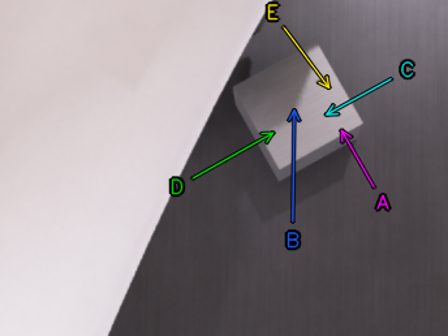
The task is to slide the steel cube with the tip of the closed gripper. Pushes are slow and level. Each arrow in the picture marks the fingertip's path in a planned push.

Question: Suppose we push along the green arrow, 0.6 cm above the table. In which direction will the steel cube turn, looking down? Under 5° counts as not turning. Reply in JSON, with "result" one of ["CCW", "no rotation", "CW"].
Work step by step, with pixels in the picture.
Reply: The push goes from [192, 178] to [272, 133].
In the picture, it goes mostly right.
The center of mass is at [296, 113]. Projected to the push's height, it's at [296, 119].
The push's line passes through the center of mass.
Pushing right, through the center of mass, slides it with almost no turn.
Answer: {"result": "no rotation"}
